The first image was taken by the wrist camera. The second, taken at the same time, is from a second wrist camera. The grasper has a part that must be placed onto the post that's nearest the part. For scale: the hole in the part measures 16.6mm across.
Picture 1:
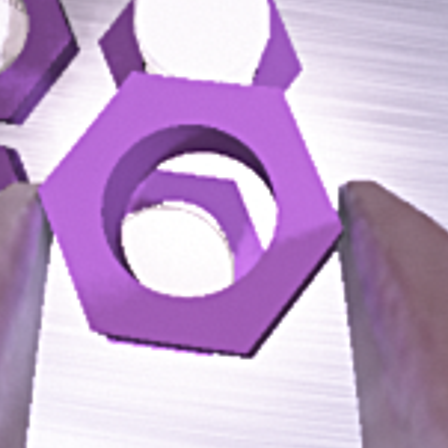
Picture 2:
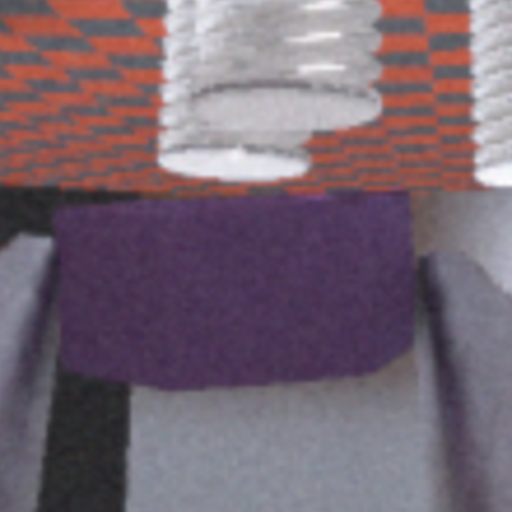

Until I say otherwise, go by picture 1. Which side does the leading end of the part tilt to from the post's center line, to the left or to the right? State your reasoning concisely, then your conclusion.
Leading end at [200, 230]
10 mm back along its center line: [191, 215]
If it were straight, that would be at [200, 232]
The difference has a component of 9.4 px to the left
At about 10.26 px/mm, that's 9.4 / 10.26 = 0.9 mm
Its tail end leans asin(0.9 / 10) = 5° that way, so its leading end points to the right
Answer: Right
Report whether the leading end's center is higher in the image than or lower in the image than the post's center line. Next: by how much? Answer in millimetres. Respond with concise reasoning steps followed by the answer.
Leading end at [200, 230], post at [165, 274]
Gap along the axis ≈ 6.7 mm
Pushed straight on, it lands at [199, 229]
Its miss has a component of 44.9 px toward the top of the picture
Scale that way ≈ 8.93 px/mm
Offset = 44.9 / 8.93 = 5.0 mm
Answer: Higher, 5.0 mm
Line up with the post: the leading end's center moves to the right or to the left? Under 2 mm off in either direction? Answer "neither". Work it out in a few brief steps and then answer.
Leading end at [200, 230], post at [165, 274]
Gap along the axis ≈ 6.7 mm
Pushed straight on, it lands at [199, 229]
Its miss has a component of 34.0 px to the right
Scale that way ≈ 8.97 px/mm
Offset = 34.0 / 8.97 = 3.8 mm
Answer: Left
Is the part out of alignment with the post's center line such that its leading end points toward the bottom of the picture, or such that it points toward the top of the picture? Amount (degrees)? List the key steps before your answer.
Leading end at [200, 230]
10 mm back along its center line: [191, 215]
If it were straight, that would be at [200, 232]
The difference has a component of 17.3 px toward the top of the picture
At about 10.22 px/mm, that's 17.3 / 10.22 = 1.7 mm
Its tail end leans asin(1.7 / 10) = 10° that way, so its leading end points toward the bottom of the picture
Answer: Down, 10°
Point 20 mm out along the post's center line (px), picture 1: [160, 286]
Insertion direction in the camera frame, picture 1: [0.03, 0.13, 0.99]
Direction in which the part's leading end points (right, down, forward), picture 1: [0.12, 0.30, 0.95]
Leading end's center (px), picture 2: [234, 201]
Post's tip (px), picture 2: [285, 114]
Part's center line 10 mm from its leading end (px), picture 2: [242, 318]
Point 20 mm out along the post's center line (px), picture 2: [279, 359]
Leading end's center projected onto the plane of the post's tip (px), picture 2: [237, 124]
